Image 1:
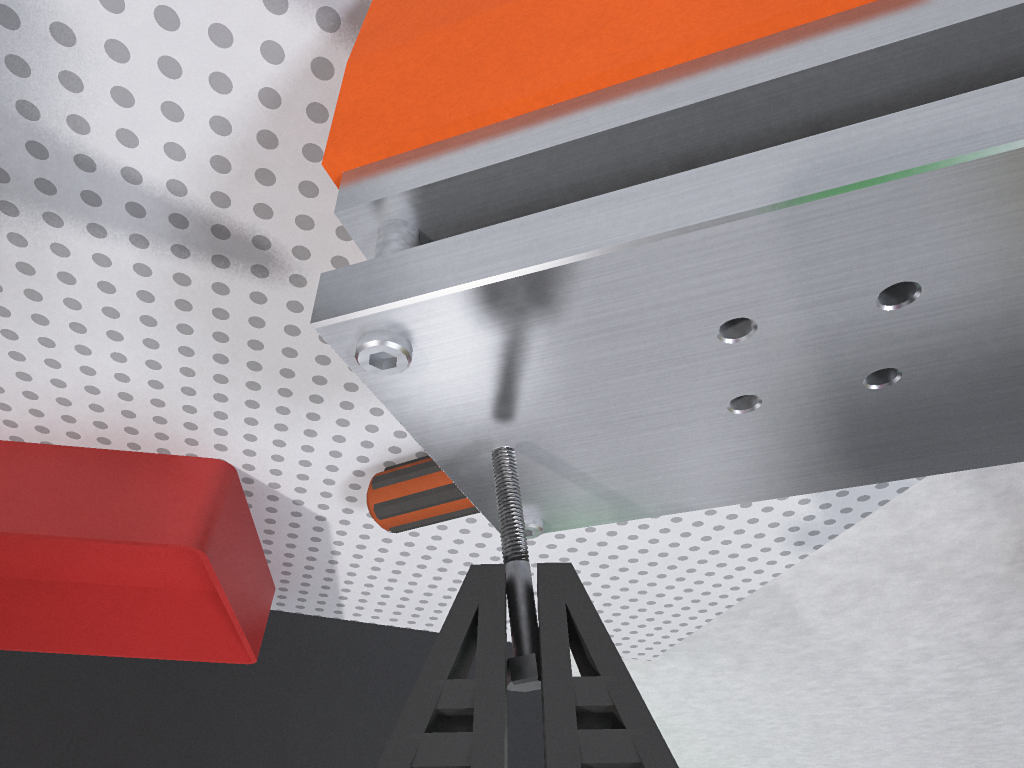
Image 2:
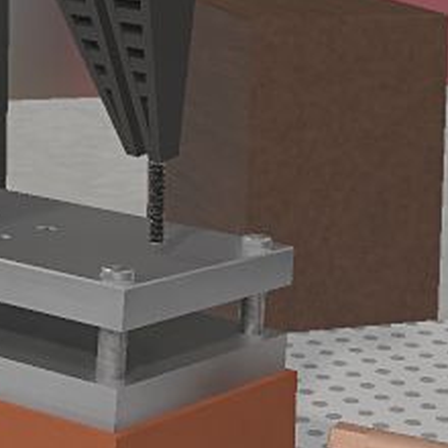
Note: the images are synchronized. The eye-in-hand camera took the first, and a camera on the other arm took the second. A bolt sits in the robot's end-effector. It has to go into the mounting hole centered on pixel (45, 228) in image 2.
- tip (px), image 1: [503, 450]
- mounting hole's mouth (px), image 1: [744, 404]
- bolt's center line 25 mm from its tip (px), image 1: [528, 664]
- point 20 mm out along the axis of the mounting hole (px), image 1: [788, 568]
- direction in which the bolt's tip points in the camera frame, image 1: [-0.11, -0.80, 0.58]
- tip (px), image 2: [156, 243]
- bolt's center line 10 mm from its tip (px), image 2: [157, 188]
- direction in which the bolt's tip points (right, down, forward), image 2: [-0.01, 1.00, -0.07]
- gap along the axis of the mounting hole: 2.6 mm
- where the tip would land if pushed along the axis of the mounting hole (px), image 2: [155, 256]
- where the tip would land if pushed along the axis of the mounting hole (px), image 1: [502, 433]
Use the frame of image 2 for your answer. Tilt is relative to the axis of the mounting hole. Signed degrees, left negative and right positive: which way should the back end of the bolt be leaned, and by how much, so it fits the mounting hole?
+3°
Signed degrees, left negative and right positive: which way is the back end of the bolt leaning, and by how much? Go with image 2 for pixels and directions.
-3°
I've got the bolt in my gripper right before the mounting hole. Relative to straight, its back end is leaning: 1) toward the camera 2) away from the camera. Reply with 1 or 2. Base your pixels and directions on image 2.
2
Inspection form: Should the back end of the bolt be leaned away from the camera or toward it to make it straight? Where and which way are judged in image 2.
The back end should be leaned 4° toward the camera.
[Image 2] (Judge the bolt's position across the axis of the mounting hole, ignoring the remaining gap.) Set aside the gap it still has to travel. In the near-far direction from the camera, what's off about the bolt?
It's too near the camera.
